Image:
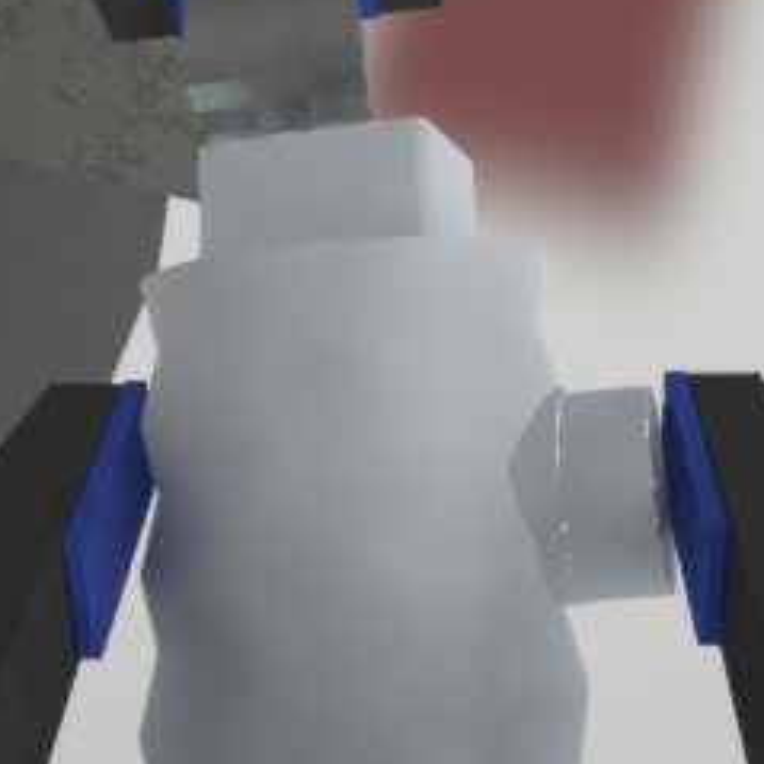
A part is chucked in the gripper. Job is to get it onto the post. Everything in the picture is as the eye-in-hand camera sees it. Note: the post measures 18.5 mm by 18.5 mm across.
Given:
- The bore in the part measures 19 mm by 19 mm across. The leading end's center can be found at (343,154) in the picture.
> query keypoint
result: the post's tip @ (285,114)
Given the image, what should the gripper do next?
Tilt the part's rear end 11° toward the viewer, pivoting on its leading end. Turn it 13° clockwise, as seen from its rear end. Move the part 5.9 mm to the left and 0.7 mm away from the viewer. Then slide it straight on.
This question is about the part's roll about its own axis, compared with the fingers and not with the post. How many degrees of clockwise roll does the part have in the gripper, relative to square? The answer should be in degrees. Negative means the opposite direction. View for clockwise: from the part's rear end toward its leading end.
-13
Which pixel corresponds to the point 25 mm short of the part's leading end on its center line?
(354,393)
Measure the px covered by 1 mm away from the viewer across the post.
4.0
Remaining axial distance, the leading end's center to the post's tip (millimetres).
5.7 mm
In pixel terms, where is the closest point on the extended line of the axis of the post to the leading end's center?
(288,161)
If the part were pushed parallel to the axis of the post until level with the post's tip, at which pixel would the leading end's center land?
(339,107)
